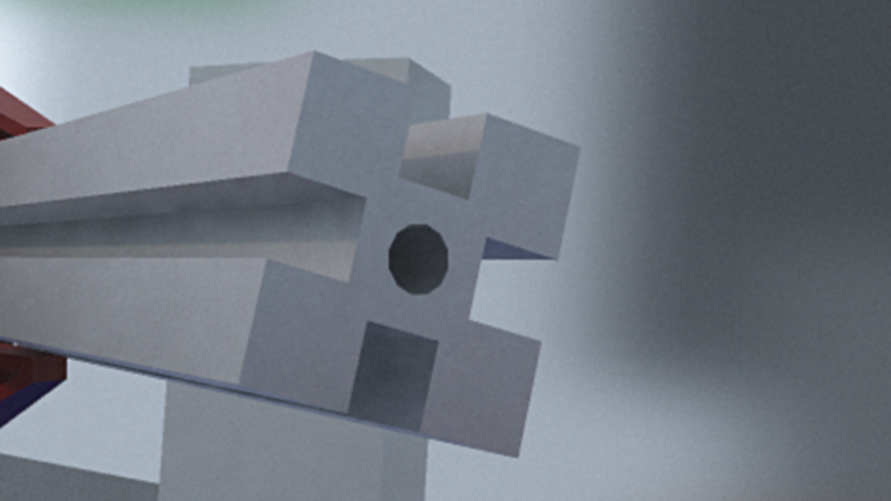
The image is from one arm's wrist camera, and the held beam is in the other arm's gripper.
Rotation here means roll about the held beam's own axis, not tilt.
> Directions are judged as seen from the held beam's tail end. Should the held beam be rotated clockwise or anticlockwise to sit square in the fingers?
Clockwise
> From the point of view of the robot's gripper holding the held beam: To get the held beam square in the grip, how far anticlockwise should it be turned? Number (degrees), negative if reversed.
-16
